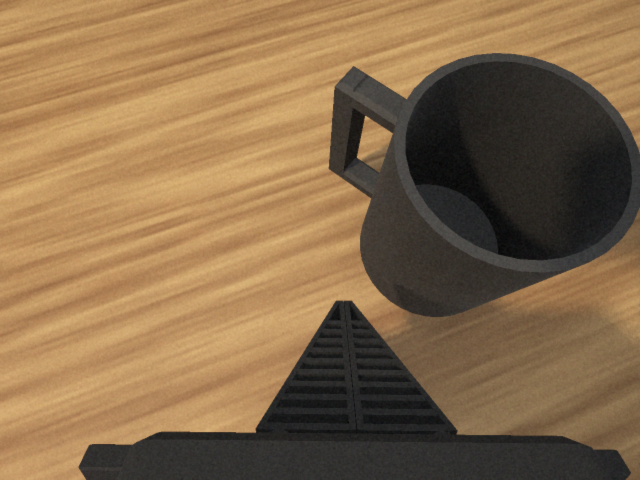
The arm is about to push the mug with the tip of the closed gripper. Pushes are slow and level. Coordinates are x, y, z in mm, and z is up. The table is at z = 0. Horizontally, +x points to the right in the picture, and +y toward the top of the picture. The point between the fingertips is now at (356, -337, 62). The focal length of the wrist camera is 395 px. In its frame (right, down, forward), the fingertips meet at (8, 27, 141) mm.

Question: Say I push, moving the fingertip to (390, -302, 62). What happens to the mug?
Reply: It slides along with almost no turn.

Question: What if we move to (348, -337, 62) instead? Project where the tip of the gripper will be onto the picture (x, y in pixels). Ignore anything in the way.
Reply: (319, 315)
